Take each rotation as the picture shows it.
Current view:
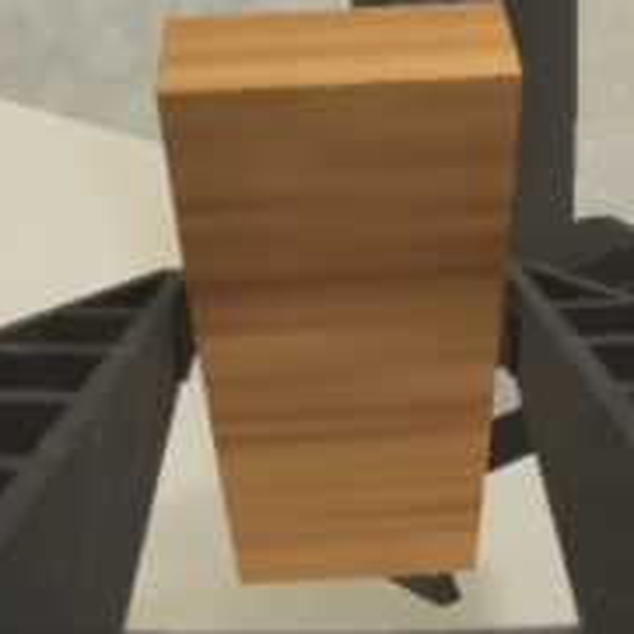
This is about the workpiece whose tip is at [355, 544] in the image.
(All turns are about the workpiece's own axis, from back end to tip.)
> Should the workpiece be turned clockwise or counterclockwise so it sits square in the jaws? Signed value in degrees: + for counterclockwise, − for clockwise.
-2.3
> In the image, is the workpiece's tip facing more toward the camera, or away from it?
away
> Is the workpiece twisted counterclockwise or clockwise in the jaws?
counterclockwise
